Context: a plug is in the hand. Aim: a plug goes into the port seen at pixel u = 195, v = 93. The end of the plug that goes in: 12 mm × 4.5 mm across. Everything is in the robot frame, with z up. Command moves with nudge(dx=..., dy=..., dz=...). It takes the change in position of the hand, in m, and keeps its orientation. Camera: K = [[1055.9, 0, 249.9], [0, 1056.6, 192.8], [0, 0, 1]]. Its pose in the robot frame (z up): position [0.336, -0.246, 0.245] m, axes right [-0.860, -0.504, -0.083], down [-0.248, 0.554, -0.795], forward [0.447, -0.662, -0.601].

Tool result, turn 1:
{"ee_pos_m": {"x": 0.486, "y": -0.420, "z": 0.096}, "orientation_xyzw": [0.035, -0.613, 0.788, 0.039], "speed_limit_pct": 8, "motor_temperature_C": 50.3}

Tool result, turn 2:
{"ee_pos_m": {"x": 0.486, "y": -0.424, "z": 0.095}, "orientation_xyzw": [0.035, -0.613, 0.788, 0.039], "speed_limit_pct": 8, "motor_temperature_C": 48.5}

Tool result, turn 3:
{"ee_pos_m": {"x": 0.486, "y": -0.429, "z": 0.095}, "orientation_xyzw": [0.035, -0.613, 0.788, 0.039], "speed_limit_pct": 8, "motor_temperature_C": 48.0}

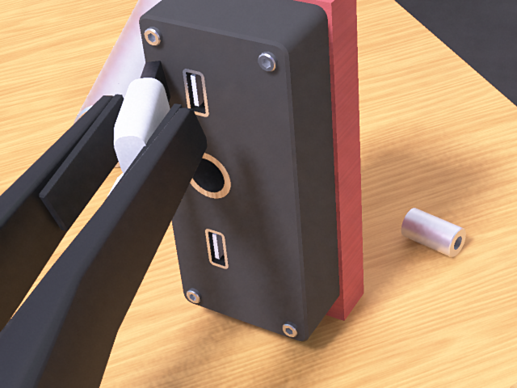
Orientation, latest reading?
[0.035, -0.613, 0.788, 0.039]
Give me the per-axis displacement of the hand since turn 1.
{"x": 0.000, "y": -0.009, "z": -0.001}
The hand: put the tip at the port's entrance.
nudge(dx=-0.011, dy=-0.001, dz=-0.002)
